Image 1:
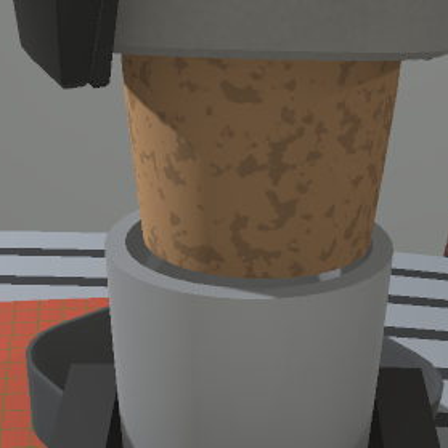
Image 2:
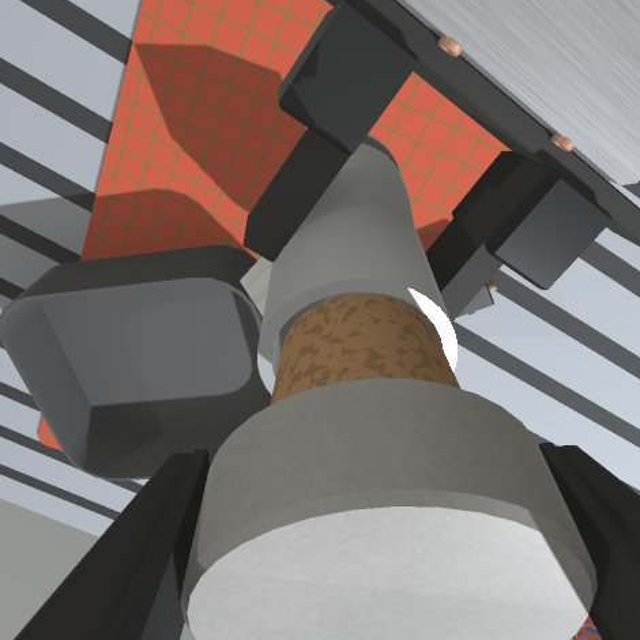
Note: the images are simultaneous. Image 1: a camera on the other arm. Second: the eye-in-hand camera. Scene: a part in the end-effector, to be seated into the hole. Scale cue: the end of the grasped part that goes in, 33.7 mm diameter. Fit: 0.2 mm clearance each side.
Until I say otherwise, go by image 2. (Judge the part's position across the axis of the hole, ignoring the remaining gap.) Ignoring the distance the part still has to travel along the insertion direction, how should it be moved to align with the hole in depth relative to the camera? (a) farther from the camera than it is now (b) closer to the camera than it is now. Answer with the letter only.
a
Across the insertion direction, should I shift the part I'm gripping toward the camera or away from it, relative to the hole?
I should shift it away from the camera.
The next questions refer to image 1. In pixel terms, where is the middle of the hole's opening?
(249, 235)
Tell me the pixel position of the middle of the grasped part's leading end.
(257, 231)
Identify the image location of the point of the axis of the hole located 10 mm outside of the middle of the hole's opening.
(250, 166)
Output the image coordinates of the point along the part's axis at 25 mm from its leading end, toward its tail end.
(261, 48)
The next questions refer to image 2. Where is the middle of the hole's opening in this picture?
(357, 361)
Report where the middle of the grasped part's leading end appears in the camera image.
(360, 357)
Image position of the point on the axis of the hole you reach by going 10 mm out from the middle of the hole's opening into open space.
(361, 401)
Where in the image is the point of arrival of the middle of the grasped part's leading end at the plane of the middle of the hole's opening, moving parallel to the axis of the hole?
(359, 352)
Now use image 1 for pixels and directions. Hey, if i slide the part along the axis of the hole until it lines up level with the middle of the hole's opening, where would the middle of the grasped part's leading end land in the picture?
(256, 241)
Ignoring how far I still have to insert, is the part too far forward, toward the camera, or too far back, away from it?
It's too far forward.
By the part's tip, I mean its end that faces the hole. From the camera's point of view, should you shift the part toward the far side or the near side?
The far side
